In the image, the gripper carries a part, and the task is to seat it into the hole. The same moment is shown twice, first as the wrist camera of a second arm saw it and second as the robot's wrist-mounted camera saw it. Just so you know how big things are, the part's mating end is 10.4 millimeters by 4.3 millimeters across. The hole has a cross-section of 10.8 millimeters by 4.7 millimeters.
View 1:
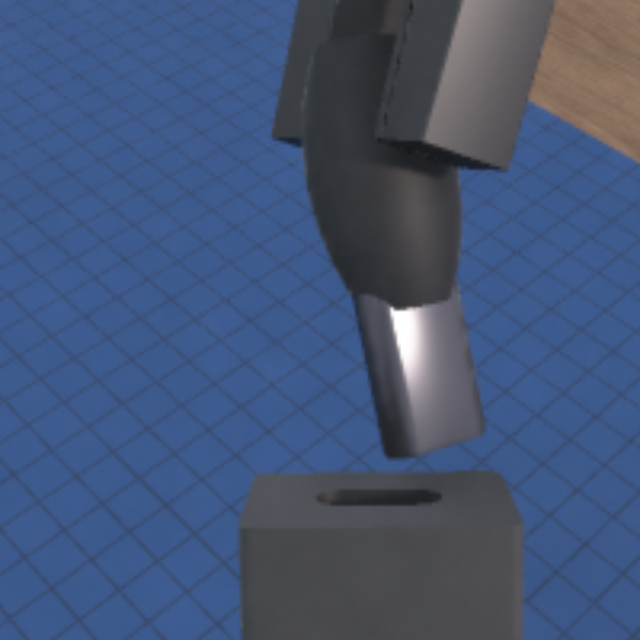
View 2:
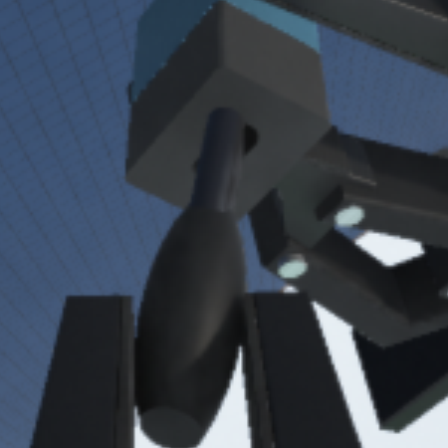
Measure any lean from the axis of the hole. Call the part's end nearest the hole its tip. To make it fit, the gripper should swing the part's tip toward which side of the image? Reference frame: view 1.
Left
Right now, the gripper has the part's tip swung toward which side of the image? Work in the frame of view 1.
Right
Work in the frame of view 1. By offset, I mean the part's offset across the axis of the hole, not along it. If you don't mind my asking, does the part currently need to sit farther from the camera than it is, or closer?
closer
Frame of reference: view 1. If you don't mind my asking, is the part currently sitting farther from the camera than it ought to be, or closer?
farther
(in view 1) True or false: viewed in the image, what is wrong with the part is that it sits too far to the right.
True
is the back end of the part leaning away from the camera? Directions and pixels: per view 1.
yes
